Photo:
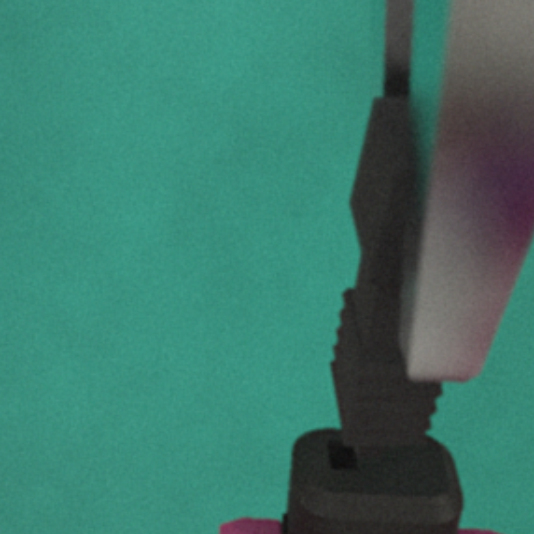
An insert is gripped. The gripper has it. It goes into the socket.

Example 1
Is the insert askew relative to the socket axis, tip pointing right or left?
left

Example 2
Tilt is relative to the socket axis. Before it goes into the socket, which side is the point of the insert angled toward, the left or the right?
It's angled toward the left.
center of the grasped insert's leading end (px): (366, 442)

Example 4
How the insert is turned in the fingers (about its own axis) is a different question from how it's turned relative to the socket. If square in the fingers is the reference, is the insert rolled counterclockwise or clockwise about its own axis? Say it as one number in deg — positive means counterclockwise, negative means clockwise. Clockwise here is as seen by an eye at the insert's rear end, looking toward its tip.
6

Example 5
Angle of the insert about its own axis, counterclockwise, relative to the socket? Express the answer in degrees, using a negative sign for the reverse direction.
5
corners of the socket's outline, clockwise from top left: (328, 440), (354, 441), (357, 469), (330, 468)
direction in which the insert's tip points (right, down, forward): [-0.03, 0.73, 0.69]
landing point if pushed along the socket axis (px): (363, 457)

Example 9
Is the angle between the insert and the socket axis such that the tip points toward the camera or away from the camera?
away
